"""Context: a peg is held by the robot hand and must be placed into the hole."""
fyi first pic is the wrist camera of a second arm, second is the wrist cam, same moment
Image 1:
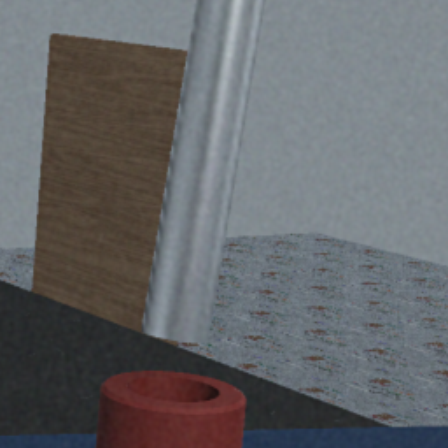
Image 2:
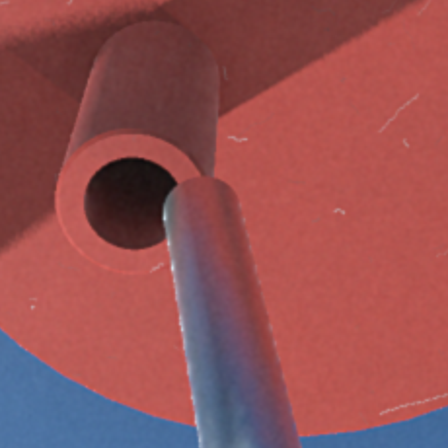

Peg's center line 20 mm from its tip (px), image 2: (225, 324)
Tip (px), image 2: (202, 211)
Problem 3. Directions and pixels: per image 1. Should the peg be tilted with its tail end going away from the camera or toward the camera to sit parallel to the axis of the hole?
Toward
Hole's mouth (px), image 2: (133, 203)
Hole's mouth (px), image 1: (173, 389)
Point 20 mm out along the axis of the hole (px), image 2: (116, 296)
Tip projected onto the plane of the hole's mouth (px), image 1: (171, 372)
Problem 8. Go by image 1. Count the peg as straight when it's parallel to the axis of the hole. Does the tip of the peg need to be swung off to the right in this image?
Yes.
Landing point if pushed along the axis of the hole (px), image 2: (203, 196)
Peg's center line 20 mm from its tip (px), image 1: (207, 137)
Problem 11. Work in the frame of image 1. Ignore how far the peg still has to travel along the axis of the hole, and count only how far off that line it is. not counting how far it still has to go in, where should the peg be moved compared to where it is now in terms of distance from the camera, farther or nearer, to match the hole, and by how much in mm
nearer, 6.3 mm
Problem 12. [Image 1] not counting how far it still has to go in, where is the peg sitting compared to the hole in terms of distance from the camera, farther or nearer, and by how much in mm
farther, 6.3 mm
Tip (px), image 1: (174, 336)
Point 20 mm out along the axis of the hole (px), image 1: (190, 182)
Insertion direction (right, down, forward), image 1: [-0.07, 0.99, 0.14]
